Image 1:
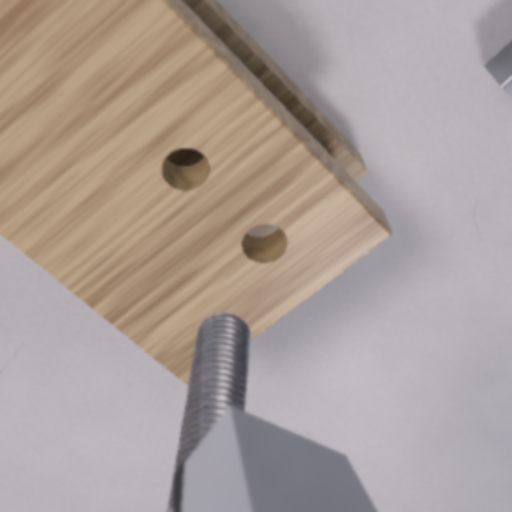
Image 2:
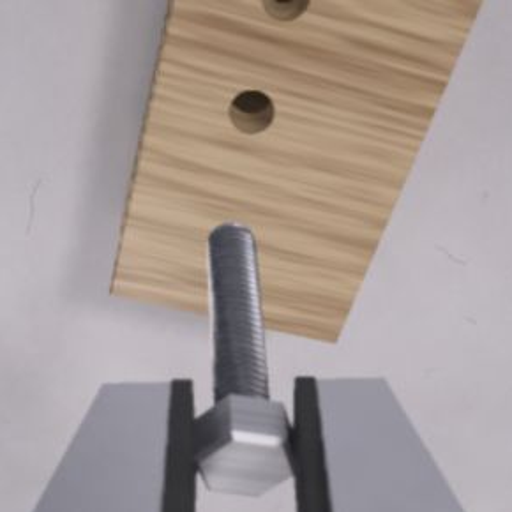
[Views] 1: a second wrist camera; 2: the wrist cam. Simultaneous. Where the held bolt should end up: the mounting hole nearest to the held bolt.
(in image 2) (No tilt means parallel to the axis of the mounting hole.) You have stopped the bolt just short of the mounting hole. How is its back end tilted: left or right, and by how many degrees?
Right, 2.0°

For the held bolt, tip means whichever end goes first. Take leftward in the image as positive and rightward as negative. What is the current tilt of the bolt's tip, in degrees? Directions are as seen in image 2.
2.0°

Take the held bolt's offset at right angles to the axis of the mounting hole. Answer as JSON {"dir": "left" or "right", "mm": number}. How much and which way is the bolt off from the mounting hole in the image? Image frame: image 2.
{"dir": "left", "mm": 3.3}

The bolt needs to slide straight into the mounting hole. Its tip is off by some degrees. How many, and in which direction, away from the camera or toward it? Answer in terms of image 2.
7.4 degrees, toward the camera.

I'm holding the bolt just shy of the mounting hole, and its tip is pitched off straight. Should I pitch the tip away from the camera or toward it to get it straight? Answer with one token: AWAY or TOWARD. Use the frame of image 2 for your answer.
AWAY

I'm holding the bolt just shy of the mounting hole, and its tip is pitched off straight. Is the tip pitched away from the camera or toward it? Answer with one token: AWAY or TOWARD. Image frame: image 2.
TOWARD

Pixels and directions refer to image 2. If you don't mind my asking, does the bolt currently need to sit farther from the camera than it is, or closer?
farther

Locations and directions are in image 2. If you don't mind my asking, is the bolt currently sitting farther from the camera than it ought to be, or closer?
closer

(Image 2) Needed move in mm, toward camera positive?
-2.1 mm
